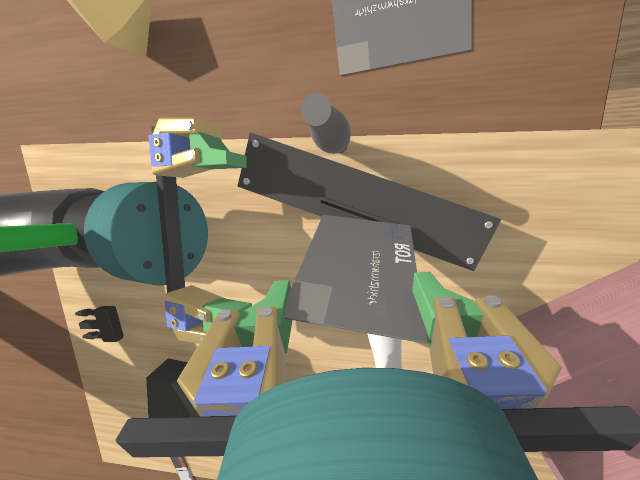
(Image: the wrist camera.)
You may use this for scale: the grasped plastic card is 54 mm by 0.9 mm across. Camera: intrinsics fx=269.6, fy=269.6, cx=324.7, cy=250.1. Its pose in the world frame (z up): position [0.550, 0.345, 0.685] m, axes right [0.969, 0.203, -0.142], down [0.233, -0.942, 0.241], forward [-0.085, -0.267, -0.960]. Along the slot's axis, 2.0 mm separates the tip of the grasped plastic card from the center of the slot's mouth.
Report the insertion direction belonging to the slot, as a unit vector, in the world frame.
[0.00, 0.00, -1.00]
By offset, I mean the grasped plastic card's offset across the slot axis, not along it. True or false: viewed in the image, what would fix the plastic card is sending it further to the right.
False
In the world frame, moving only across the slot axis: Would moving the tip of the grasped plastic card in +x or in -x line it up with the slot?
-x
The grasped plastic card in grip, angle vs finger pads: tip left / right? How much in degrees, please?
right, 9.5 degrees
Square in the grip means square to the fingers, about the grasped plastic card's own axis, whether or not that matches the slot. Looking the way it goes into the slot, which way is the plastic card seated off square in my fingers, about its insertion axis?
Clockwise
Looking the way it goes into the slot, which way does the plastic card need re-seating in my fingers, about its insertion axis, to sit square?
Counterclockwise
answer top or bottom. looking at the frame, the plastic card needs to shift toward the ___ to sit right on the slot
top
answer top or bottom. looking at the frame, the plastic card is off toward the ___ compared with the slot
bottom
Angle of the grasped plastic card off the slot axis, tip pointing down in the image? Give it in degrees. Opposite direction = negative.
-19.7
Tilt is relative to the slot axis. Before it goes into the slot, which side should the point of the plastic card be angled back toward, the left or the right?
It should be angled back toward the left.
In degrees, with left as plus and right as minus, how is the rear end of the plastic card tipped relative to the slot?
+3.0°
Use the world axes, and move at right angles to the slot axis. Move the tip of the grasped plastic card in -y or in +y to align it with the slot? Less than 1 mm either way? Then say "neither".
+y
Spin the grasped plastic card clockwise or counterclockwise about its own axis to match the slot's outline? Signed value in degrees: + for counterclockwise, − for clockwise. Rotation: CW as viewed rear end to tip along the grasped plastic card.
-12.9
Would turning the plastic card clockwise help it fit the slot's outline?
Yes.
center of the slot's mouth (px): [361, 215]
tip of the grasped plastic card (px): [365, 220]
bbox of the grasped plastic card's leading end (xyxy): [325, 214, 407, 226]
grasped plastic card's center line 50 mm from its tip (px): [358, 269]
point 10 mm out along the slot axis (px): [361, 217]
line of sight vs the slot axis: 6.7 degrees
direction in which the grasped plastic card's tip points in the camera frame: [0.18, -0.55, 0.81]
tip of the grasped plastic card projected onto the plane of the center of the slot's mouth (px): [365, 220]
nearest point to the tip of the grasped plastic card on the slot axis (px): [361, 216]
